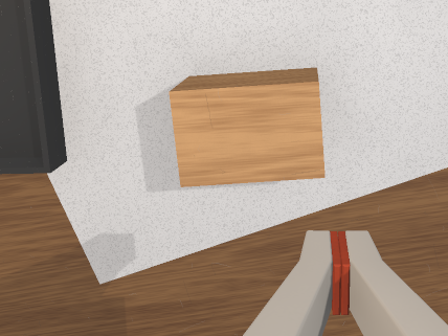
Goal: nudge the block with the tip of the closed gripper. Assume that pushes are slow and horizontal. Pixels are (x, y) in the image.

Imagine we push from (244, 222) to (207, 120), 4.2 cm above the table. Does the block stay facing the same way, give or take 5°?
No
